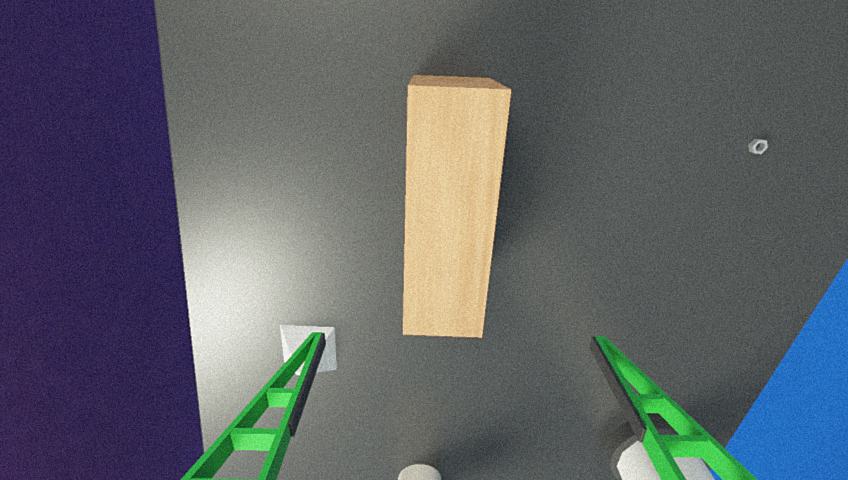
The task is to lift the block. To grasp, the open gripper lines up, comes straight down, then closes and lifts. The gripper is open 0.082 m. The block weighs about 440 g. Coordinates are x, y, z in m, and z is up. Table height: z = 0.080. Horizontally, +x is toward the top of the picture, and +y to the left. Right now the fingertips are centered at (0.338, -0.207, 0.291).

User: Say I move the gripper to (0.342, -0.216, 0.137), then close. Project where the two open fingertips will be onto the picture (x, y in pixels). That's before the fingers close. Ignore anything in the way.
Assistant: (393, 180) and (521, 181)

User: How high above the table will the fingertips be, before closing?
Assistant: 0.057 m

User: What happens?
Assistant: It's held firmly, and lifts cleanly.

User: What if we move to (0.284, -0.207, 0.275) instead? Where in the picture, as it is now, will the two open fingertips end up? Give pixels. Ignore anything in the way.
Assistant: (348, 421) and (553, 425)

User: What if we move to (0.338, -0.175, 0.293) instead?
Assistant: (221, 340) and (487, 344)
